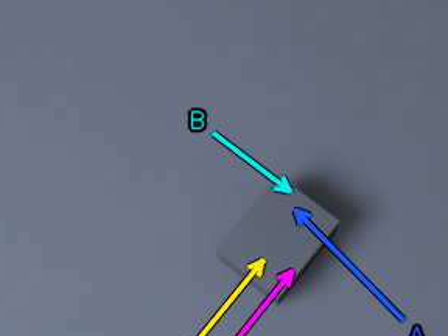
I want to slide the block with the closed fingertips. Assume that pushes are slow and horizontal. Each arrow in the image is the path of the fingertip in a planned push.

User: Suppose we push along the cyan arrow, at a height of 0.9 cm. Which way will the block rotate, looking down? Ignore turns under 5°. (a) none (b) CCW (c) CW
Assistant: c

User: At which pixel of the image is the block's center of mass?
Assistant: [278, 241]

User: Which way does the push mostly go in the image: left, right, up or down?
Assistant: right

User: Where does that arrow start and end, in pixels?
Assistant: From [214, 133] to [289, 190]
